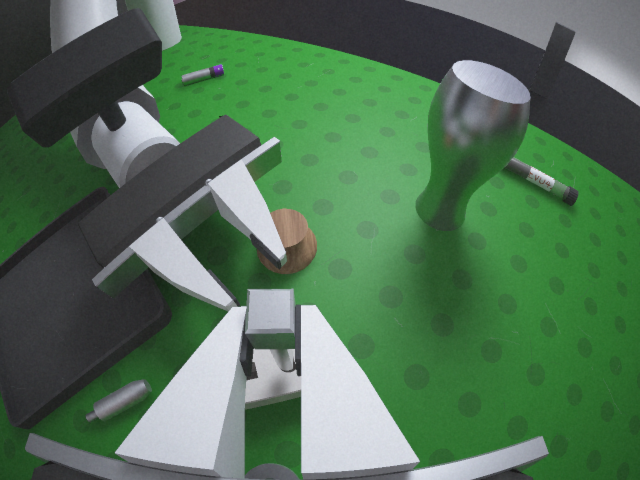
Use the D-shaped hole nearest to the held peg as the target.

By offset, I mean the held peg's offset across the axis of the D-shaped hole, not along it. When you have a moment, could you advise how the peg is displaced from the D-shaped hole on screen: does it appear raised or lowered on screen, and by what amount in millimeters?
Lowered, 1 mm
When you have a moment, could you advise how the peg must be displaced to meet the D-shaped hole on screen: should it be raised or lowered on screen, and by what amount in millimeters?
Raised, 1 mm
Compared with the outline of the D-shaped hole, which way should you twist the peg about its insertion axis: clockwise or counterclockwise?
Twist it counterclockwise.
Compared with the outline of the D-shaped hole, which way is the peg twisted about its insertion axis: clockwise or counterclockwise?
It's twisted clockwise.
